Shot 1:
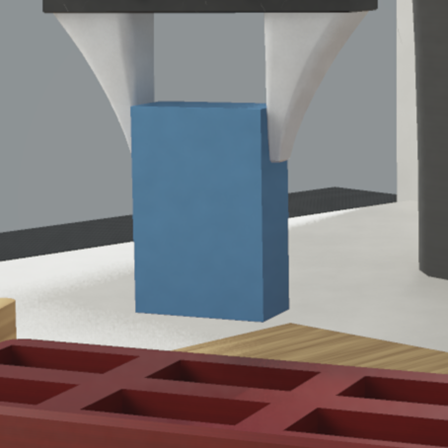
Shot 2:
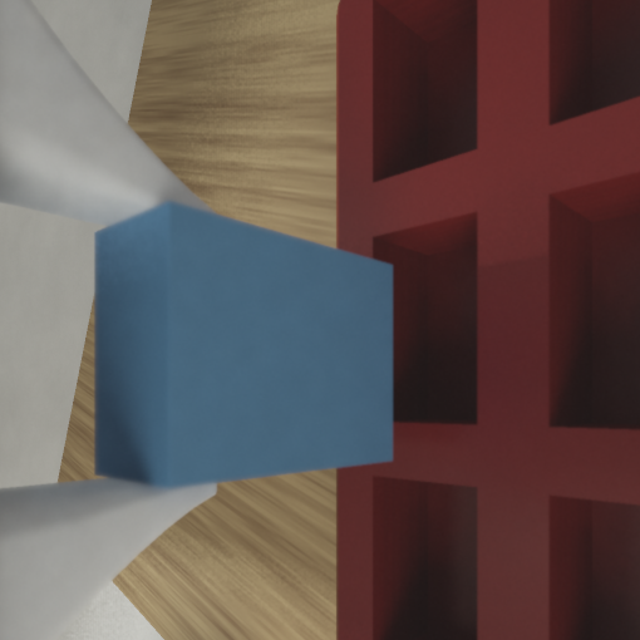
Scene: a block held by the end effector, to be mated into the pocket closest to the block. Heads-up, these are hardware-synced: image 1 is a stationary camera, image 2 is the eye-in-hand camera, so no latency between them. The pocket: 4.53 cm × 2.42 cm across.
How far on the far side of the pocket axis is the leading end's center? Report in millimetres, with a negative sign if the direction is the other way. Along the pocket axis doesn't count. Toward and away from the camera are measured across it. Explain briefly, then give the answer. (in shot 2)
Shot 2: leading end at (351,365), pocket at (421,324)
Shot 1: leading end at (212,311), pocket at (233,374)
Let g be the gap along the axis, d the offset away from shot 2's camera, and s the offset downward in shot 2
s ≈ 10.9 mm
In shot 2 it looks 11.8 mm out along the axis: 0.46 g + 0.88 d - 0.07 s = 11.8
In shot 1 it looks 18.6 mm out along the axis: 0.97 g + 0.19 d + 0.14 s = 18.6
Solving: g = 16.5 mm, d = 5.7 mm
Final answer: 5.7
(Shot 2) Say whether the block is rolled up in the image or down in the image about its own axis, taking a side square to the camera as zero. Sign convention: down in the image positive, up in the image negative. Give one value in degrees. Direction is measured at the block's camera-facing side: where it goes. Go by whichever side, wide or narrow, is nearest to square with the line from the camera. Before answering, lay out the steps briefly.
Across its leading end, its midline runs from (351,457) to (351,273)
Square to the camera, that would run from (342,455) to (360,271)
So it's rolled about 6° up in the image
Final answer: -6
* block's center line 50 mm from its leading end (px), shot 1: (209,140)
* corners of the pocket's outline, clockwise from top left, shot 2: (372,236), (477,211), (477,424), (372,421)
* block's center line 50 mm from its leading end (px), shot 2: (179,353)
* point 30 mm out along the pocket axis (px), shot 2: (346,311)
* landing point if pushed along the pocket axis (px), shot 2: (390,367)
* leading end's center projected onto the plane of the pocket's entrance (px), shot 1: (213,366)
